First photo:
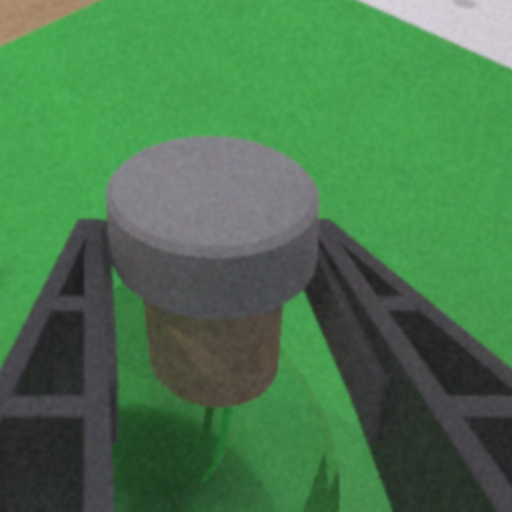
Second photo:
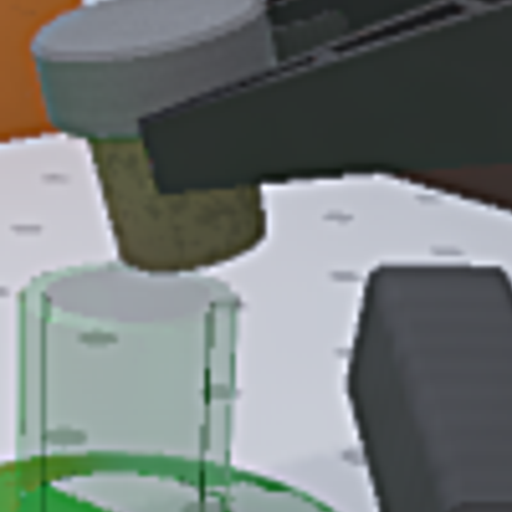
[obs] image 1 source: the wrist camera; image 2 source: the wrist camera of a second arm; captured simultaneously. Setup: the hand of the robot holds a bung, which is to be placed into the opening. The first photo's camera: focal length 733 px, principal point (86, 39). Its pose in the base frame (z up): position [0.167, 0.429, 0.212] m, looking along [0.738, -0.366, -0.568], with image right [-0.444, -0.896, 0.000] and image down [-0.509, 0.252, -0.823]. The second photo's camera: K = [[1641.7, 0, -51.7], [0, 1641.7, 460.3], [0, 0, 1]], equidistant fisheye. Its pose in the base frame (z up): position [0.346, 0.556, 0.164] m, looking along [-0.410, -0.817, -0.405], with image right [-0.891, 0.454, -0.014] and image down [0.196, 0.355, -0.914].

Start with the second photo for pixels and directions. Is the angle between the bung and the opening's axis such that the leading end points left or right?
right
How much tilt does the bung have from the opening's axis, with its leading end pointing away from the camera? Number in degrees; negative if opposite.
6
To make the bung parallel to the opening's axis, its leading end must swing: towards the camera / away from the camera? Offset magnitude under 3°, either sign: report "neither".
towards
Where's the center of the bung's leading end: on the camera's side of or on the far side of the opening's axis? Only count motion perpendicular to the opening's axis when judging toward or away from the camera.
far side
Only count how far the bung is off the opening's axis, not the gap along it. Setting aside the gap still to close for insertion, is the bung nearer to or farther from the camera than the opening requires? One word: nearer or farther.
farther
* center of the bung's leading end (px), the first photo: (213, 354)
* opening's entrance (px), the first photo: (163, 323)
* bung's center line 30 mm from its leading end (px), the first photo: (209, 198)
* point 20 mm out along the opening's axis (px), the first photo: (171, 248)
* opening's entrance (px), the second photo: (128, 294)
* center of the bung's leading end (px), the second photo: (192, 240)
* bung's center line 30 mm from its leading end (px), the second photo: (149, 32)
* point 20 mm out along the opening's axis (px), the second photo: (132, 148)
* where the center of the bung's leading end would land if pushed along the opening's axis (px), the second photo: (191, 278)
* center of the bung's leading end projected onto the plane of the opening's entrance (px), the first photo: (210, 373)
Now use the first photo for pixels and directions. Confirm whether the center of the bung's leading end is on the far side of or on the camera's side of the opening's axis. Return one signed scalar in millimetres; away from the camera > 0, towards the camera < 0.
-7.6
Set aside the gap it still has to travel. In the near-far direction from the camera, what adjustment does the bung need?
Move it farther from the camera.
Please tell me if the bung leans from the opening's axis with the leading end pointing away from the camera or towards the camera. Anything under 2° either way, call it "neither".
towards
